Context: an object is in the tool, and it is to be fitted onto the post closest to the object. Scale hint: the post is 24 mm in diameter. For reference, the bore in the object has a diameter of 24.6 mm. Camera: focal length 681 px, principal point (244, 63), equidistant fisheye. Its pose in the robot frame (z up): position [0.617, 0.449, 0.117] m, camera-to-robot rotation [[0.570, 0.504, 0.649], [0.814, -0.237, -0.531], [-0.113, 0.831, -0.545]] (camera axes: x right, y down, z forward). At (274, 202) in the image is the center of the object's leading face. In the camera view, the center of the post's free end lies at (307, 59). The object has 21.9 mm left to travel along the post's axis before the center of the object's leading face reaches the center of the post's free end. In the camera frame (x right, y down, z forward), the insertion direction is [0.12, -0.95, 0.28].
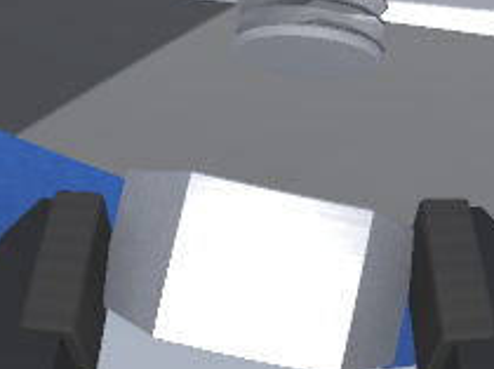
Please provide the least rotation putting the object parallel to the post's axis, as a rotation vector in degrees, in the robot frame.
[-4, 3, 2]
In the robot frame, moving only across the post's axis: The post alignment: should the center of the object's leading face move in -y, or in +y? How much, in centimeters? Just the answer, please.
+y, 0.2 cm
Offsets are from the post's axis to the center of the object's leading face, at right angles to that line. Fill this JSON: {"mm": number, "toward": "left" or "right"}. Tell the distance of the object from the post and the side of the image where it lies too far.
{"mm": 2, "toward": "left"}
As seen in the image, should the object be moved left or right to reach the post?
Right
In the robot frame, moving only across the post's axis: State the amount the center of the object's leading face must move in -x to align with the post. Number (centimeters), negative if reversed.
-0.1
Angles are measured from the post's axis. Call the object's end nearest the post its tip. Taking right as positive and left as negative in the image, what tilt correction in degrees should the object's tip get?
-6°
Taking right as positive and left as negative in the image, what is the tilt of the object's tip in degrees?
6°
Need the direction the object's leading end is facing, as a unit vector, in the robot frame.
[-0.17, 0.26, -0.95]
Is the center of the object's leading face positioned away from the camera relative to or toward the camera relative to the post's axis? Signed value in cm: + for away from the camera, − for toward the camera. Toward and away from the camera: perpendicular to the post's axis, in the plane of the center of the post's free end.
0.1
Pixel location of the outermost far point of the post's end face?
(304, 78)
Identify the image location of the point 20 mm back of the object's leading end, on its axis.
(245, 335)
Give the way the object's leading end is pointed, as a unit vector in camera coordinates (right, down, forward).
[0.22, -0.94, 0.27]
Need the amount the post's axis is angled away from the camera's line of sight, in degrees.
73°
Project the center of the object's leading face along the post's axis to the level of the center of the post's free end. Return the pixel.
(290, 59)
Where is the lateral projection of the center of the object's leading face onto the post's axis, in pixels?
(291, 203)
